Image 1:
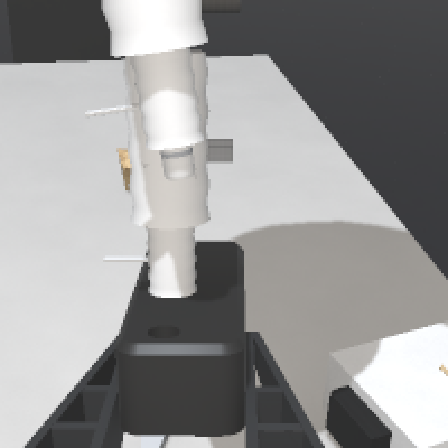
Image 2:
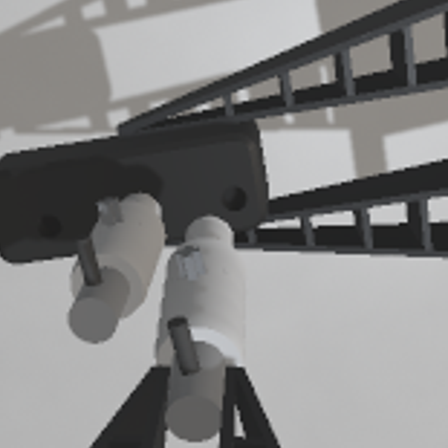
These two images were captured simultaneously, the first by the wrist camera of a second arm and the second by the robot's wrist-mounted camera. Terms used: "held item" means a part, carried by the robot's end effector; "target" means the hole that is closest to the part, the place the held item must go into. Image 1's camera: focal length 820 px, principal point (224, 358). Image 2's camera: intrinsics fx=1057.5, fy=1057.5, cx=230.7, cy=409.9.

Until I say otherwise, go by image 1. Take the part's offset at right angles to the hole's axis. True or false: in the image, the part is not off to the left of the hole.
True
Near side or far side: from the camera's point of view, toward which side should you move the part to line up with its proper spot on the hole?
Near side
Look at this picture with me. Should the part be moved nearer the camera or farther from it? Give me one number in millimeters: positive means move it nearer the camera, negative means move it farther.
+2.0 mm
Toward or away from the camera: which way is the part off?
Away from the camera
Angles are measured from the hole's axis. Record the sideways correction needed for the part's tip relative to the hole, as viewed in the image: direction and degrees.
Left, 8°
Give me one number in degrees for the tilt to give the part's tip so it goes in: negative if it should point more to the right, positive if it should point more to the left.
+8°
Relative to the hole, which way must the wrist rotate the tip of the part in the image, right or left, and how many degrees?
Left, 8 degrees
